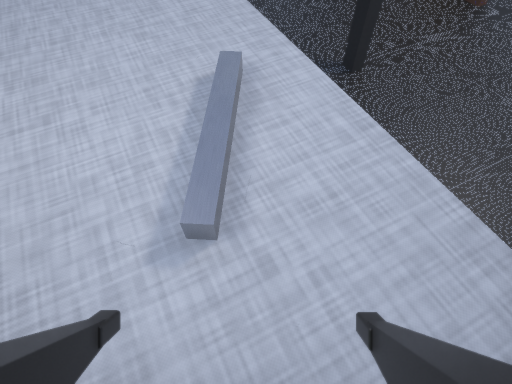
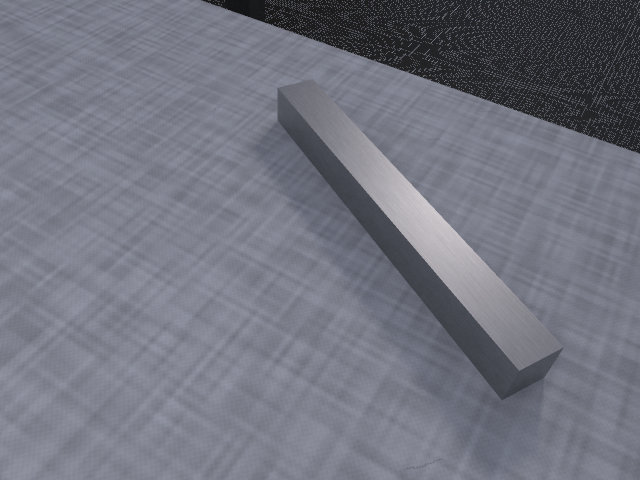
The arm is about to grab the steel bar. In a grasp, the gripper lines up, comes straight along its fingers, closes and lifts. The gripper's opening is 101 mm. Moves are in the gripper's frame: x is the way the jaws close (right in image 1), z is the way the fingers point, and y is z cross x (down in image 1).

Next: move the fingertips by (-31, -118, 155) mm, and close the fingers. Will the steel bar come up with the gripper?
Yes.

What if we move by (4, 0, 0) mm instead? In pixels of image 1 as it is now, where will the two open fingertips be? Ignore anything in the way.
(129, 320) and (364, 322)

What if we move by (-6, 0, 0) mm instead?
(106, 319) and (341, 321)

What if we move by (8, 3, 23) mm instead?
(156, 308) and (358, 310)

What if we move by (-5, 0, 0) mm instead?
(110, 320) and (345, 322)

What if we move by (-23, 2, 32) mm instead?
(104, 298) and (293, 300)

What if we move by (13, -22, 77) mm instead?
(191, 241) and (340, 242)

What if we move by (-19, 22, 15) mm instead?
(95, 353) and (305, 355)

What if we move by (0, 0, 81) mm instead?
(173, 273) and (320, 273)
